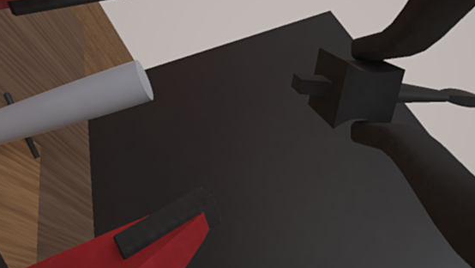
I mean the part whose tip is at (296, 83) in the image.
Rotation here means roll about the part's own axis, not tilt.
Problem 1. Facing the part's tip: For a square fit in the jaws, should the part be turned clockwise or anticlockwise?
Anticlockwise

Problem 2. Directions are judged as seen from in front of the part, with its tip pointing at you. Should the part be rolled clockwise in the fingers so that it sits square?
No

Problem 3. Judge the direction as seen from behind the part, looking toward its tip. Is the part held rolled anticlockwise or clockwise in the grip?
Anticlockwise

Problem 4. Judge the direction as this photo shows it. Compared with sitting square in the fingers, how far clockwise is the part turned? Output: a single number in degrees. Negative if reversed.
18
